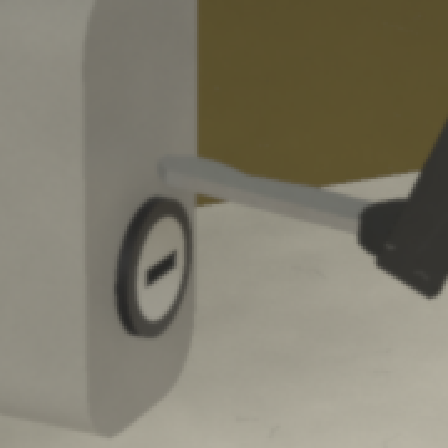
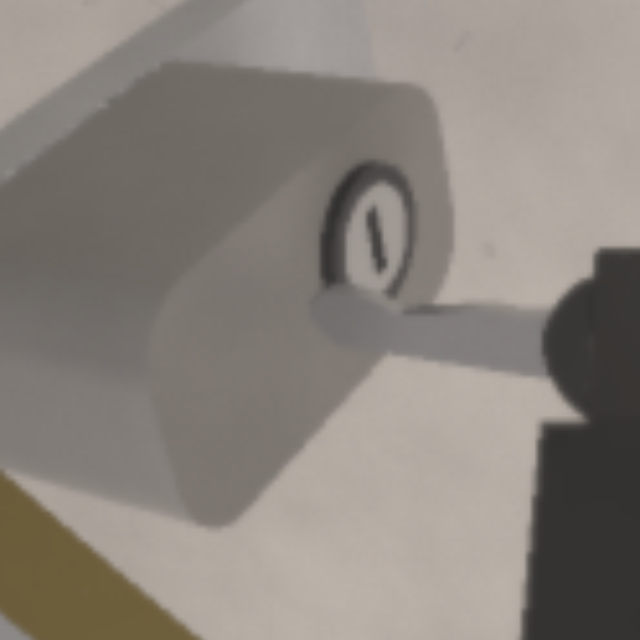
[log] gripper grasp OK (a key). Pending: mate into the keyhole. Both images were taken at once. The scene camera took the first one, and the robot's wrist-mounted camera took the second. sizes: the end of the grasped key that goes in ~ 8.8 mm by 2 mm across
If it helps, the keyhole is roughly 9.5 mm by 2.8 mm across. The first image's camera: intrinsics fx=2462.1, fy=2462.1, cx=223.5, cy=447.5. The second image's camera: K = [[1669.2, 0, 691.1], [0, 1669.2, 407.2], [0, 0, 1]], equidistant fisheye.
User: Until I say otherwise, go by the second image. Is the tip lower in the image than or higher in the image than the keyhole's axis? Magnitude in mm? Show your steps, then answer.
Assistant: Tip at (313, 307), keyhole at (376, 240)
Gap along the axis ≈ 0.3 mm
Pushed straight in, it lands at (311, 307)
Its miss has a component of 76.7 px toward the bottom of the picture
Scale that way ≈ 7.99 px/mm
Offset = 76.7 / 7.99 = 9.6 mm
Final answer: 9.6 mm lower

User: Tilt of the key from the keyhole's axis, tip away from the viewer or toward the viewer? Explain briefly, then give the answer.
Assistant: If it were straight, the key would be seen about 57° from end-on
It's seen about 62° from end-on
Its tail end leans 62 - 57 = 5° away from the viewer, so its tip points toward the viewer
Final answer: toward

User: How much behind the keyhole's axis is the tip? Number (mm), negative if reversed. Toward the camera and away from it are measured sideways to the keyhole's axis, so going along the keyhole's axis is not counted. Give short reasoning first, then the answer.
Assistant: The second image: tip at (313, 307), keyhole at (376, 240)
The first image: tip at (161, 164), keyhole at (161, 268)
Let g be the gap along the axis, d the offset away from the second image's camera, and s the offset downward in the second image
s ≈ 9.6 mm
In the second image it looks -6.3 mm out along the axis: 0.86 g + 0.51 d - 0.01 s = -6.3
In the first image it looks -14.2 mm across the axis (down is positive): 0.97 d - 0.23 s = -14.2
Solving: g = 0.1 mm, d = -12.4 mm
Final answer: -12.4
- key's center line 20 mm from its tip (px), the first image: (291, 198)
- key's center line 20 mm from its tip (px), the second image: (461, 330)
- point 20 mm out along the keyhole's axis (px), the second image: (513, 263)
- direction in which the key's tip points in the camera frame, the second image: [-0.95, -0.15, 0.26]
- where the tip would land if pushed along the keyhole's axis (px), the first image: (160, 163)
